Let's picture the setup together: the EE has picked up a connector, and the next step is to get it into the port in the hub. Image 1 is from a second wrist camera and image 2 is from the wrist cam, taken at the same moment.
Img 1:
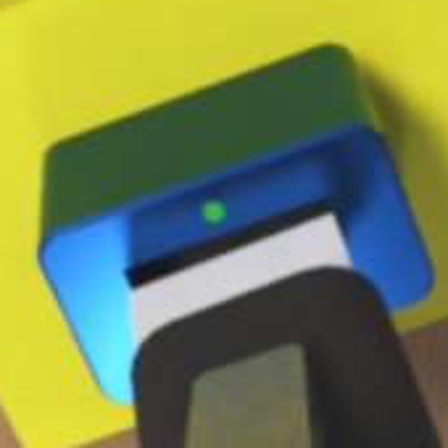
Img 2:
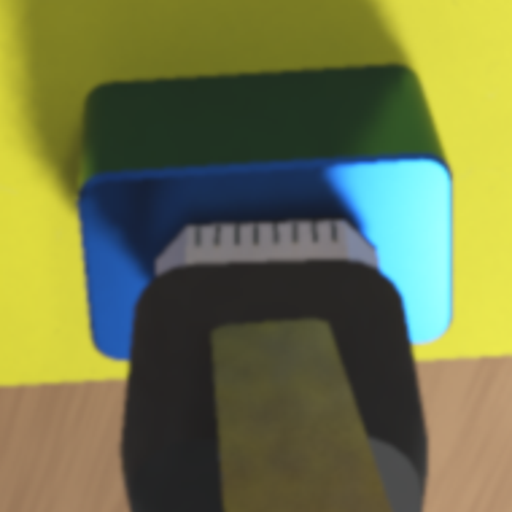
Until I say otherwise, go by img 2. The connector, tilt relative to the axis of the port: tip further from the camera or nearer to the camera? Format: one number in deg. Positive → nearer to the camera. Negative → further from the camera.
-2

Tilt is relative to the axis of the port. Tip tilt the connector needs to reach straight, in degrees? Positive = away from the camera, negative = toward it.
-2°

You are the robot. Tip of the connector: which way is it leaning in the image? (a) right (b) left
a

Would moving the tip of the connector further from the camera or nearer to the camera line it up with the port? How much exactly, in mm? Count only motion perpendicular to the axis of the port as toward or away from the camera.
further, 1.0 mm
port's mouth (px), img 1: x=240, y=271
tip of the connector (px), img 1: x=245, y=288
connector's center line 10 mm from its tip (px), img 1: x=260, y=347
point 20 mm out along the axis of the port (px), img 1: x=259, y=394
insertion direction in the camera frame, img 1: [-0.05, -0.39, 0.92]
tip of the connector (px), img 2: x=267, y=263
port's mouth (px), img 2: x=266, y=262
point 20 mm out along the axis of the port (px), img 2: x=282, y=391
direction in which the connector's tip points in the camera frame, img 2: [0.04, -0.37, 0.93]
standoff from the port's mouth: 1.7 mm
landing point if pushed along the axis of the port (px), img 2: x=266, y=253
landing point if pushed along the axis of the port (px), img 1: x=243, y=278

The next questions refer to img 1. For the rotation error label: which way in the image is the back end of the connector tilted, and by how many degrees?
Right, 3°

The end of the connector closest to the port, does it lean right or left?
It leans left.

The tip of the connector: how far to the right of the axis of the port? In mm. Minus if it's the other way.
0.2
